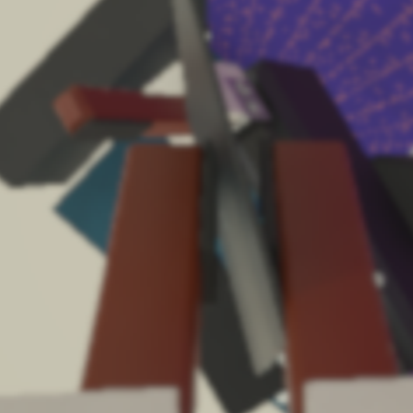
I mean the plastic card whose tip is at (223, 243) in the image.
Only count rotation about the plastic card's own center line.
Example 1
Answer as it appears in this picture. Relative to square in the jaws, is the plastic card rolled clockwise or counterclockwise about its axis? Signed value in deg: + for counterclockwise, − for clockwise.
14
